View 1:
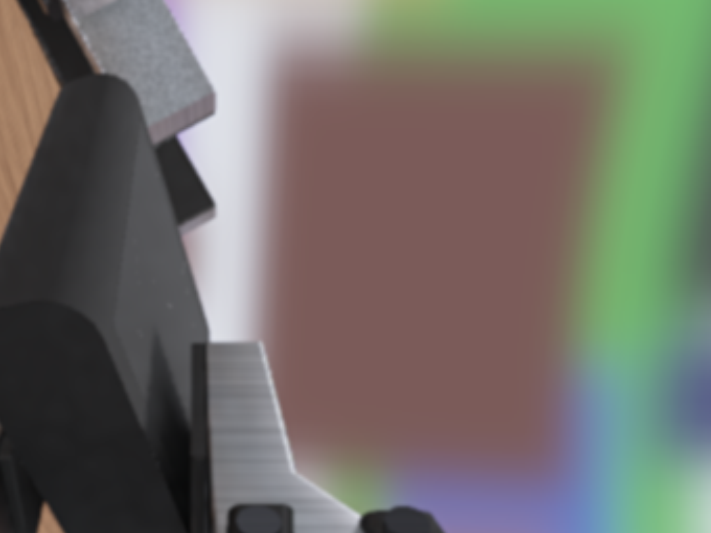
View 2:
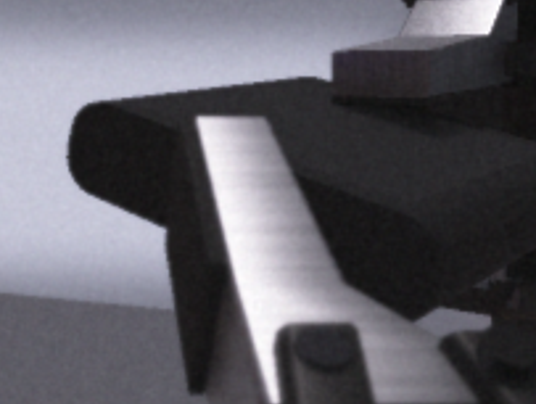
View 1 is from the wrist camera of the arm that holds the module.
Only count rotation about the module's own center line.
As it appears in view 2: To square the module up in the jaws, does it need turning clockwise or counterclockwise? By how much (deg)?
counterclockwise, 15°
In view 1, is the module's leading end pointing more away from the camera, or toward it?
away
